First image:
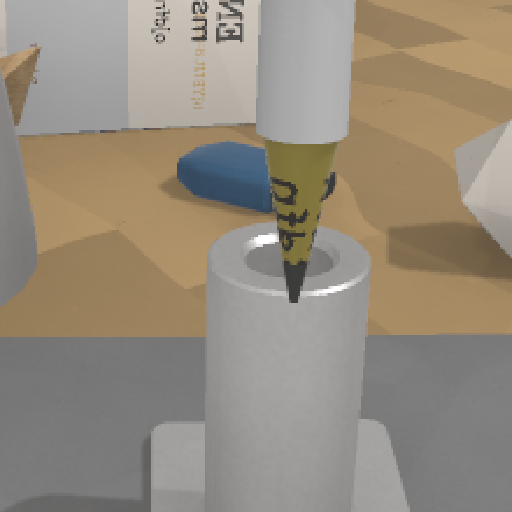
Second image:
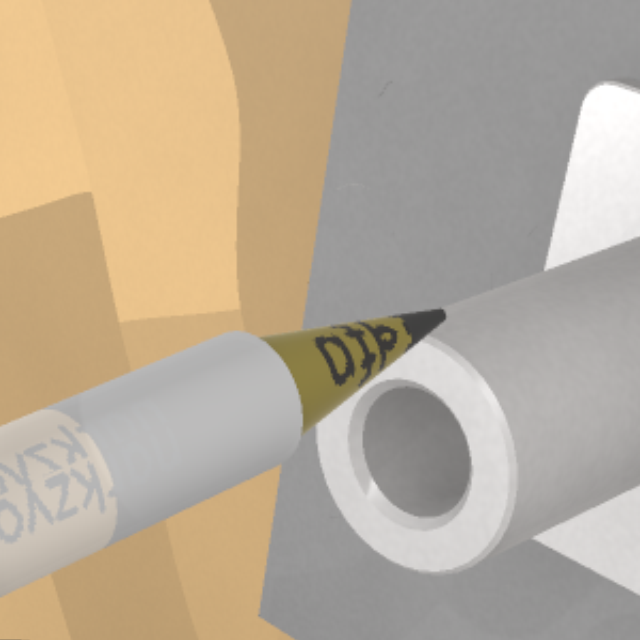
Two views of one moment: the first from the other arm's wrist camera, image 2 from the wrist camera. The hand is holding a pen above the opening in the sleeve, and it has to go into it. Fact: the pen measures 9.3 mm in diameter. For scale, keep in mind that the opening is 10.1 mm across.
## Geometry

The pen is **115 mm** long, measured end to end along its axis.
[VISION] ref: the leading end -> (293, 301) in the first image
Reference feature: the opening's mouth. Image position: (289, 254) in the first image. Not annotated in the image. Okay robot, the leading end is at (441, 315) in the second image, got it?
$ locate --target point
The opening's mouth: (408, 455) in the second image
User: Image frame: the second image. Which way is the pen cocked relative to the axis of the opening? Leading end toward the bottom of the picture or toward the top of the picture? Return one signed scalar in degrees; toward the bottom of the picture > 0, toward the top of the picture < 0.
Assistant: -3

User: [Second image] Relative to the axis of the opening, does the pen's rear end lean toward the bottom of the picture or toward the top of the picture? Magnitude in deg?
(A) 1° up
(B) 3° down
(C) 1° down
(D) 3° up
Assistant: B

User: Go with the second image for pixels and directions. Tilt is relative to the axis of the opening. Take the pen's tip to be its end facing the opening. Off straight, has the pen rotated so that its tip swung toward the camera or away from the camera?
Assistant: Toward the camera

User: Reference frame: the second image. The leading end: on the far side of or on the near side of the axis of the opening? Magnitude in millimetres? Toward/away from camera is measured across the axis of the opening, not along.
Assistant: 7.8 mm to the near side

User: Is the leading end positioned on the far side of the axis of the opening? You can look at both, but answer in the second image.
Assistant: No
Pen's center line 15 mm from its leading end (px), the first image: (299, 166)
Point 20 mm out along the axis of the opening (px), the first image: (296, 88)
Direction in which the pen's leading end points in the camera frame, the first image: [-0.05, 0.92, 0.39]
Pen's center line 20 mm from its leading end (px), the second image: (236, 406)
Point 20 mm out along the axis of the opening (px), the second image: (215, 536)
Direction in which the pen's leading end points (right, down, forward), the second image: [0.78, -0.38, 0.49]
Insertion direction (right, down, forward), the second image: [0.78, -0.33, 0.54]
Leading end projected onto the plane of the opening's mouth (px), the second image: (442, 314)
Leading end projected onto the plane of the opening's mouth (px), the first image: (293, 302)
